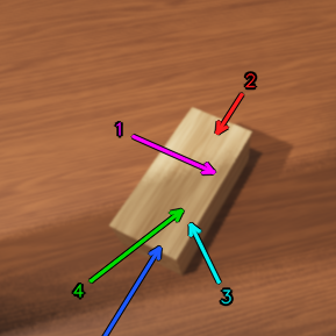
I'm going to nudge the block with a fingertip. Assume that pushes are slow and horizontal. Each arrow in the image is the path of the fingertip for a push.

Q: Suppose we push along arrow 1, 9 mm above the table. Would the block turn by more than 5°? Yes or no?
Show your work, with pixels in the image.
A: The push goes from [133, 136] to [213, 172].
In the image, it goes mostly right.
The center of mass is at [187, 189].
The push's line passes above the center of mass.
Pushing right, above the center of mass, turns it clockwise.
Answer: Yes
